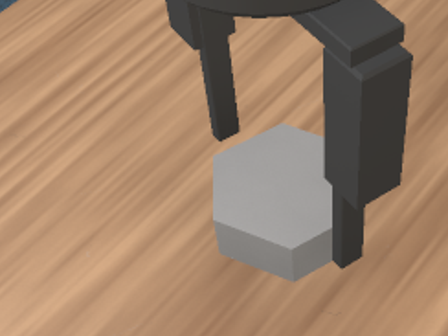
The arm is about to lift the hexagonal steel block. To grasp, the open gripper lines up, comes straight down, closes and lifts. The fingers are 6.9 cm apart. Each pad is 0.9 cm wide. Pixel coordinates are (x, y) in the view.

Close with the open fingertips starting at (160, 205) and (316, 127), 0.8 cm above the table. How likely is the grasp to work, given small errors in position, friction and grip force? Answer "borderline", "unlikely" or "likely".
borderline
